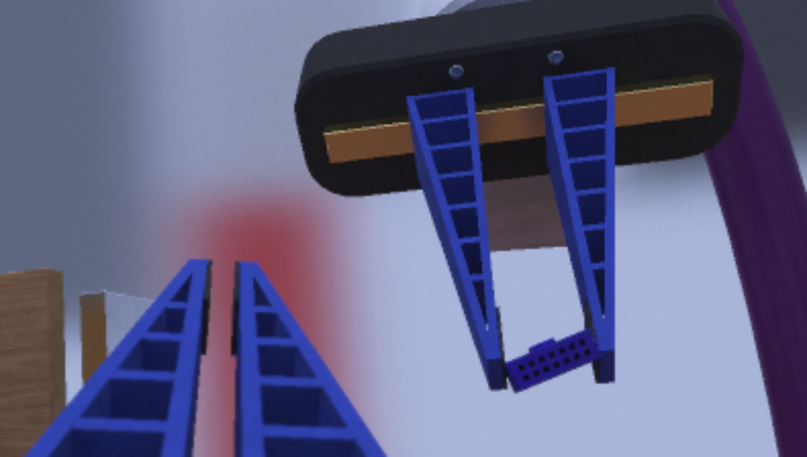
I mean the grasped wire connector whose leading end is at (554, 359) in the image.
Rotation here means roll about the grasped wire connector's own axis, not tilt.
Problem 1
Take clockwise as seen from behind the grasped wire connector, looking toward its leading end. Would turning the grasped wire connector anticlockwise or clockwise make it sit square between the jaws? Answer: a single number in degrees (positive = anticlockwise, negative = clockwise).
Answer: +19
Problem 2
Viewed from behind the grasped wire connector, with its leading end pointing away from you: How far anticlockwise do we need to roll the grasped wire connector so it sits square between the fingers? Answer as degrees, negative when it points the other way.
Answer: +19
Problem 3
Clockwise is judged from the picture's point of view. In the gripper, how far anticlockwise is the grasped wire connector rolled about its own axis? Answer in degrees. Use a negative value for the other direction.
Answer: +19
